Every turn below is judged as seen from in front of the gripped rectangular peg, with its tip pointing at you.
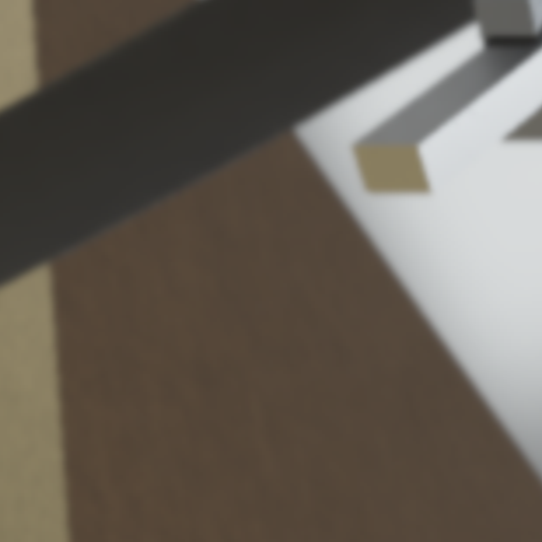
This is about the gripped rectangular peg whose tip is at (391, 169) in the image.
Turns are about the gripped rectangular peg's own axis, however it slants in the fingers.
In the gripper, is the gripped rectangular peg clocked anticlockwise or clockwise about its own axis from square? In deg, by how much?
Anticlockwise, 4.7°
